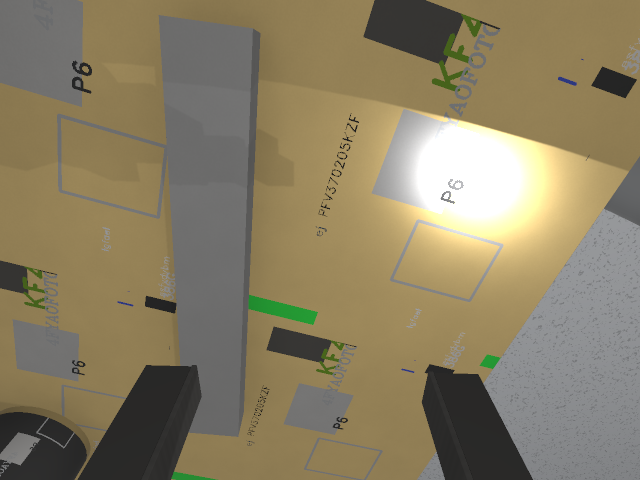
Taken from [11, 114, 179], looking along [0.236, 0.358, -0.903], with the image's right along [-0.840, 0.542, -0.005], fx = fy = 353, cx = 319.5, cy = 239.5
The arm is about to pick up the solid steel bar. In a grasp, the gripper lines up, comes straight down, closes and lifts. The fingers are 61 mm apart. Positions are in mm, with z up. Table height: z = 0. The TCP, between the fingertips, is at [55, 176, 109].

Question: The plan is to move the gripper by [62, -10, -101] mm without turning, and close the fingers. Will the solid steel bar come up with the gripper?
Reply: Yes

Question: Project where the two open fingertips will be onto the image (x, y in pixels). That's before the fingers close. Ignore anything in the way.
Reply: [160, 271] and [269, 274]

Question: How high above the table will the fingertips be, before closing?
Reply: 8 mm

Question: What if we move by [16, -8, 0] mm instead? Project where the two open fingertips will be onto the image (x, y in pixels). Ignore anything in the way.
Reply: [136, 386] and [359, 392]

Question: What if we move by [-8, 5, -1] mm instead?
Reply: [236, 378] and [459, 384]

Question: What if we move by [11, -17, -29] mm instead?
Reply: [168, 292] and [350, 297]

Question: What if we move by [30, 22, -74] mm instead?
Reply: [228, 316] and [350, 319]

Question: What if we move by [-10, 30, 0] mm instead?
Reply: [292, 431] and [499, 437]

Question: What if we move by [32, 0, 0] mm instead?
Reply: [116, 423] and [325, 428]

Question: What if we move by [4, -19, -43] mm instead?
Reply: [193, 260] and [360, 265]

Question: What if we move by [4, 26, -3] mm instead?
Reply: [250, 428] and [447, 433]
